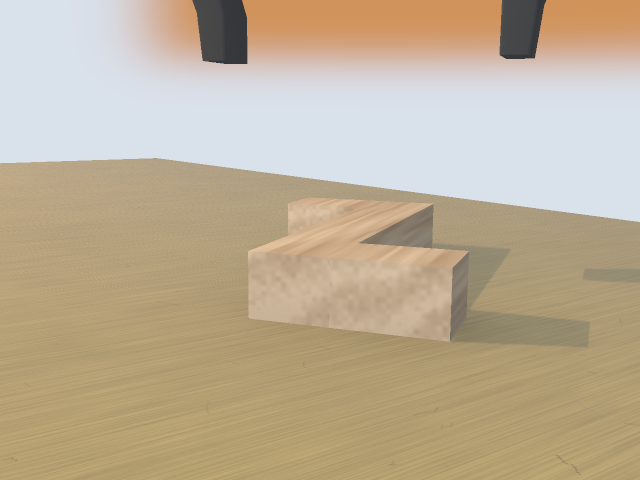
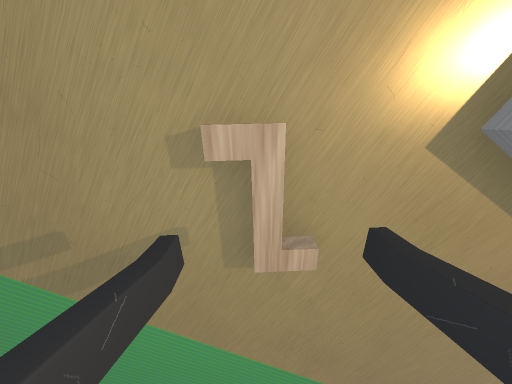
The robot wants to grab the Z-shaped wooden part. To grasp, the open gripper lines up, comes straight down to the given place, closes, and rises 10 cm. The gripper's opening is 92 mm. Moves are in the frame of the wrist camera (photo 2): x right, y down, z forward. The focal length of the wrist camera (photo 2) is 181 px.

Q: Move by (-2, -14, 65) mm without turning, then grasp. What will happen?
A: It's held firmly, and lifts cleanly.

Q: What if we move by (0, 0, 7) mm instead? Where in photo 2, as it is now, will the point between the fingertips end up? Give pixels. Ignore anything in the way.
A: (273, 242)

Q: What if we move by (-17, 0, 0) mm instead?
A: (240, 246)
